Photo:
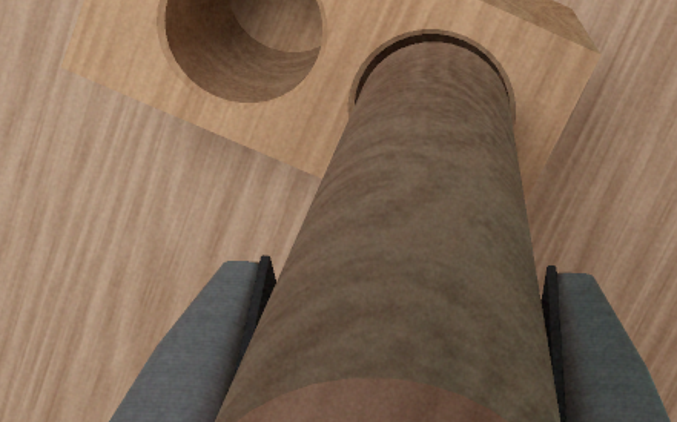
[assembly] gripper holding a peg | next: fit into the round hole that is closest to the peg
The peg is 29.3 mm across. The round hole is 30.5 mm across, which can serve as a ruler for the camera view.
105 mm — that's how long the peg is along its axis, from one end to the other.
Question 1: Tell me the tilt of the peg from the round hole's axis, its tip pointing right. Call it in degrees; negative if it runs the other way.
-0.2
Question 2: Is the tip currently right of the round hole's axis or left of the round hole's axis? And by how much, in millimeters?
0.5 mm right
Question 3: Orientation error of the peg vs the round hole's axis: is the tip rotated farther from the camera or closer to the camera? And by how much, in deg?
0.0 deg
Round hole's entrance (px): [431, 111]
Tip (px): [433, 116]
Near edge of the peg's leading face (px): [444, 42]
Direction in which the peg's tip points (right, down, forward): [0.02, -0.24, 0.97]
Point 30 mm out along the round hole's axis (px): [423, 167]
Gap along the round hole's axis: 2.5 mm
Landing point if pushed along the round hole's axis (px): [434, 112]
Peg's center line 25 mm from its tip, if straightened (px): [427, 162]
